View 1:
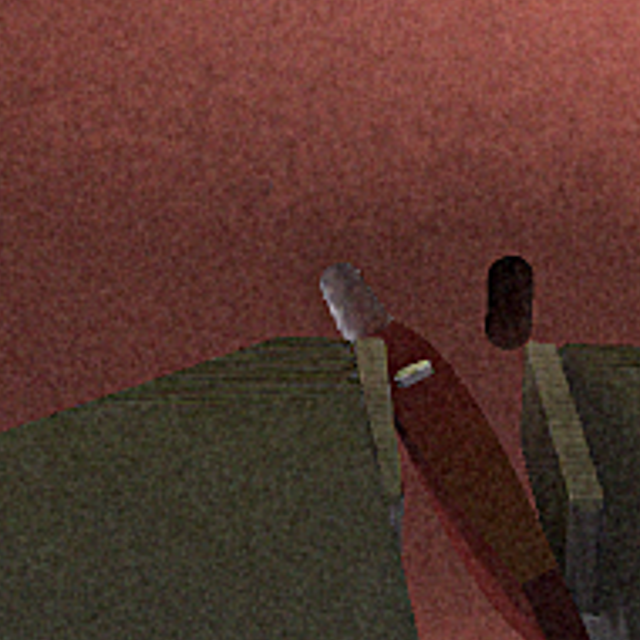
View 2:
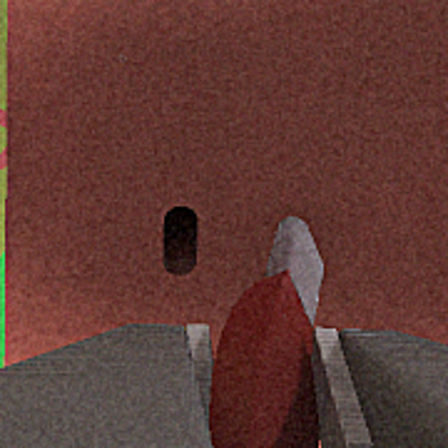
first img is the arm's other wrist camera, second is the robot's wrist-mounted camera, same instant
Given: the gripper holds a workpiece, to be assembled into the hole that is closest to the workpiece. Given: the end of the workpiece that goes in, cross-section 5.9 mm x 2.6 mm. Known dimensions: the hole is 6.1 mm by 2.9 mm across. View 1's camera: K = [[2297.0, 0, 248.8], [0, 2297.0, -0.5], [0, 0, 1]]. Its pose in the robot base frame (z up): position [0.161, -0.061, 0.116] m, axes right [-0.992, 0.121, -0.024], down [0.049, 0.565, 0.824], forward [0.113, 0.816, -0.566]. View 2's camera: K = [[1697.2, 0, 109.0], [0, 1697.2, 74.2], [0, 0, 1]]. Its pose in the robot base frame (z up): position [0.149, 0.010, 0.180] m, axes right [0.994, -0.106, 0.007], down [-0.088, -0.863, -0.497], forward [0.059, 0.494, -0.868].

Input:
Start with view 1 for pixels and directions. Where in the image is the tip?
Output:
(350, 303)
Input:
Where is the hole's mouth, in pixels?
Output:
(509, 303)
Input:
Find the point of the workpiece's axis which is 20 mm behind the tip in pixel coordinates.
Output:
(427, 420)
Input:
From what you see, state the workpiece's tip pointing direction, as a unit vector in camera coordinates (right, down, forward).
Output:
[-0.16, -0.18, 0.97]
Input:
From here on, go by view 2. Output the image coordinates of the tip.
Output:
(300, 248)
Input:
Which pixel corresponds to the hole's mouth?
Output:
(180, 240)
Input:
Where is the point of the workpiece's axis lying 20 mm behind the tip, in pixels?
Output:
(278, 347)
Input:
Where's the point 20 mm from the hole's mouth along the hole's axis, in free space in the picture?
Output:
(188, 336)
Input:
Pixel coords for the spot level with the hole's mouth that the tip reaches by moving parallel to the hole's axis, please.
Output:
(299, 244)
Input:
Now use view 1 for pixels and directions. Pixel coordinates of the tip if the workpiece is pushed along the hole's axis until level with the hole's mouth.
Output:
(349, 298)
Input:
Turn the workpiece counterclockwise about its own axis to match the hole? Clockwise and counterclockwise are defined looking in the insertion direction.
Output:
No
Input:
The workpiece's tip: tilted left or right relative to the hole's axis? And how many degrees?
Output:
9.9° left
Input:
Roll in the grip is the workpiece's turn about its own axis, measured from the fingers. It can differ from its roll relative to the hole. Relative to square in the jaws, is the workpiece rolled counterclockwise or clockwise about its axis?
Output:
Counterclockwise
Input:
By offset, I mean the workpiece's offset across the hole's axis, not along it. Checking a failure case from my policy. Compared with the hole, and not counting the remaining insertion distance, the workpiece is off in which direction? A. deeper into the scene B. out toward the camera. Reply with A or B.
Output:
B
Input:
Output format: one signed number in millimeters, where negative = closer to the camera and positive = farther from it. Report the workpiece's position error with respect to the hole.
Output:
-2
